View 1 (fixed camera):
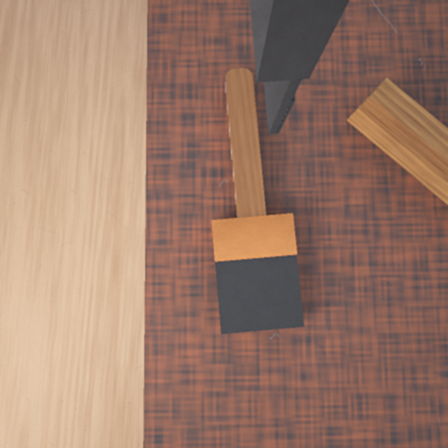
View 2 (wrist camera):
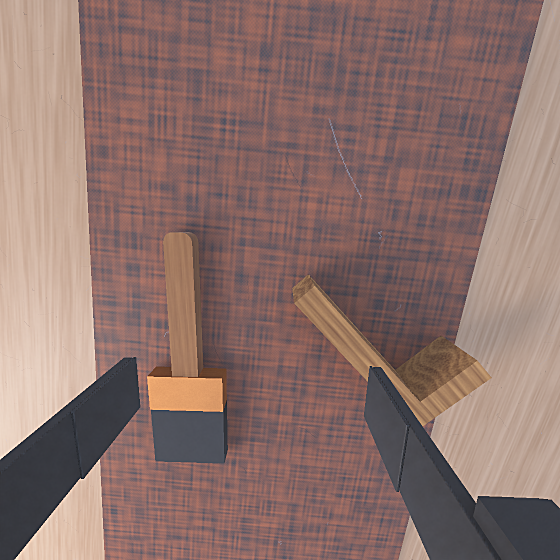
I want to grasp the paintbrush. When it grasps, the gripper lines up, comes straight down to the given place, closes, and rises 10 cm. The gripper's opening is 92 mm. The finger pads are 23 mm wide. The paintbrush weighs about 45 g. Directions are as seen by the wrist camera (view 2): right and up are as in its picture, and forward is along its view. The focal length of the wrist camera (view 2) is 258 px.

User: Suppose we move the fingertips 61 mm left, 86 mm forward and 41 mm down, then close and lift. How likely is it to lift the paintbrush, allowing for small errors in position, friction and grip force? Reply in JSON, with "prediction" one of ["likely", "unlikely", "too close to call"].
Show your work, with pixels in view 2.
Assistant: Open fingertips: (119, 392) and (244, 397)
Their height above the table: 4 mm
Way in: clear.
The fingers overlap it by 9 mm from their tips.
Width at the pads: 52 mm
Once gripped, the pads press on it head-on.
Weight: about 45 g
Center of mass: (188, 377), 17 mm horizontally from the middle of where it's gripped
The pads can hold that.
Answer: {"prediction": "likely"}
